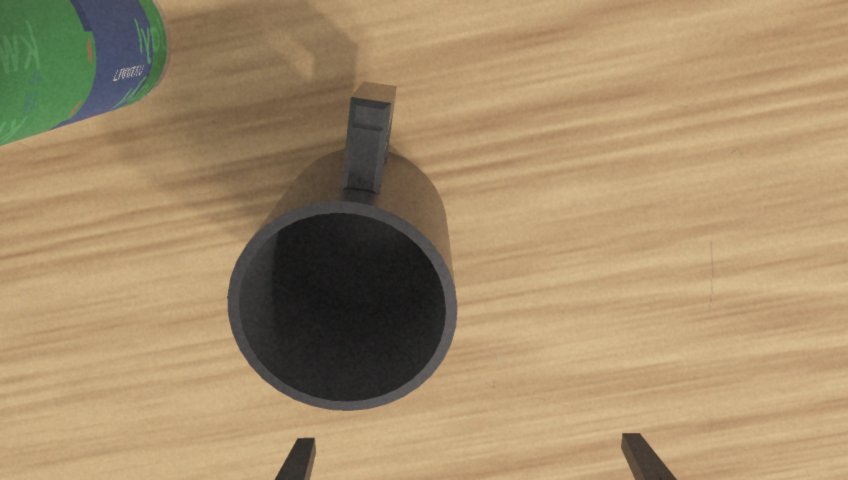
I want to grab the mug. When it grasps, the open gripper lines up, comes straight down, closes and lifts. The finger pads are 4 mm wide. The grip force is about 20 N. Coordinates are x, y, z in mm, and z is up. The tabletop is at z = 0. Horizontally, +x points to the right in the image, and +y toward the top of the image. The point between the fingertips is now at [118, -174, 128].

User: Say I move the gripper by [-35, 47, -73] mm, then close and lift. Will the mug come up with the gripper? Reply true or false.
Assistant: true
